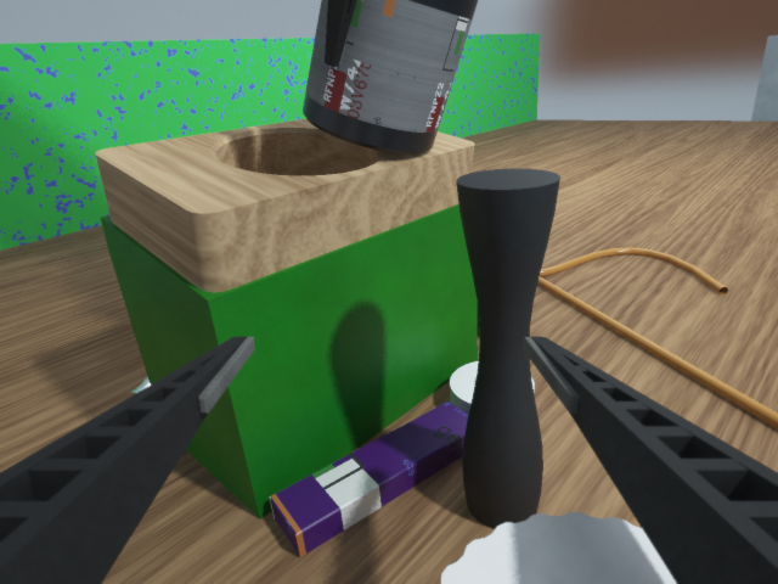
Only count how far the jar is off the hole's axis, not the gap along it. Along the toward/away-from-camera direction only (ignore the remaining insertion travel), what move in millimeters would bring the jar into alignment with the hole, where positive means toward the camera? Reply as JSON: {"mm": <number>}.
{"mm": 11}
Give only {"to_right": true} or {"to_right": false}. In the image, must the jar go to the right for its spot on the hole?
{"to_right": false}
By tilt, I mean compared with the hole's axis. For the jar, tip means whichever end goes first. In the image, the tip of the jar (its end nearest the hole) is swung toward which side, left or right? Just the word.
left
